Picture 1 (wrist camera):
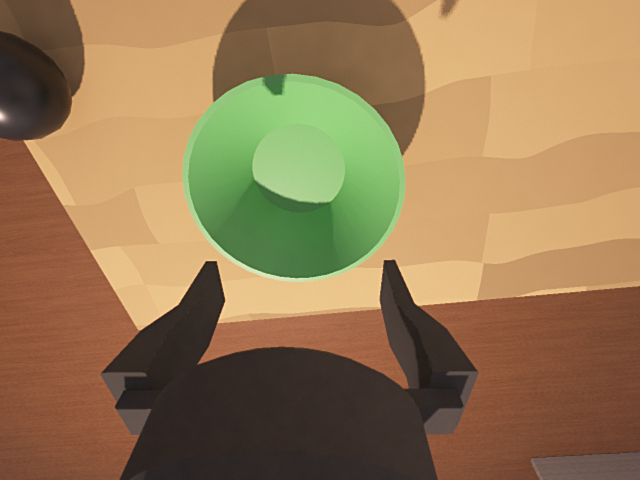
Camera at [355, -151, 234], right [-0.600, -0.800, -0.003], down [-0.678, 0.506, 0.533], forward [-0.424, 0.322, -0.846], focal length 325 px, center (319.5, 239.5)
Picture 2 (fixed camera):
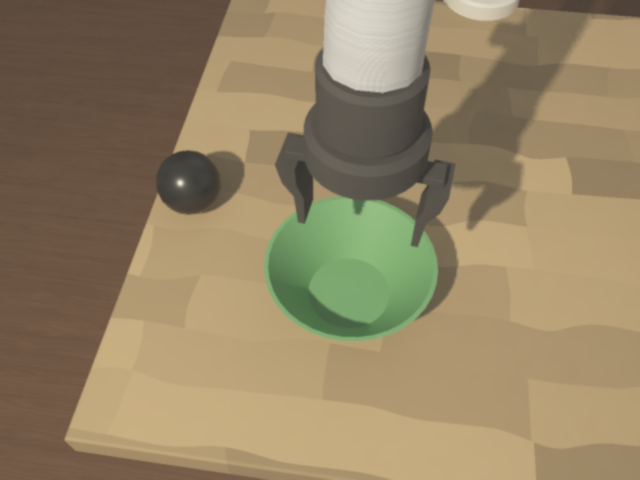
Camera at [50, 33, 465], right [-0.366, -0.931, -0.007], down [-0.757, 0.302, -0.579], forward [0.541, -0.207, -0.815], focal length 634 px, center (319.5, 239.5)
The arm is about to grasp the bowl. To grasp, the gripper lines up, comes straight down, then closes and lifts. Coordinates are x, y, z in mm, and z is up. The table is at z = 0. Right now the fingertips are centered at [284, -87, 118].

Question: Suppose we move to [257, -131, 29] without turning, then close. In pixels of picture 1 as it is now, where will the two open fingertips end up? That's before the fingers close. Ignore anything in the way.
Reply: [329, 193] and [437, 192]

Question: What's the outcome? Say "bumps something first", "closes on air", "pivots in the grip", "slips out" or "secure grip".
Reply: pivots in the grip

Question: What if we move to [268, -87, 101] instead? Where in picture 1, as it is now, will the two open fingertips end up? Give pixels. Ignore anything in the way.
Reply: [252, 280] and [392, 279]

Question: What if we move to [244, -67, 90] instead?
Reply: [259, 308] and [380, 308]

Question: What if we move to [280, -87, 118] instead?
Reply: [229, 288] and [386, 287]

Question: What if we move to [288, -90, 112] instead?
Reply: [223, 265] and [380, 264]
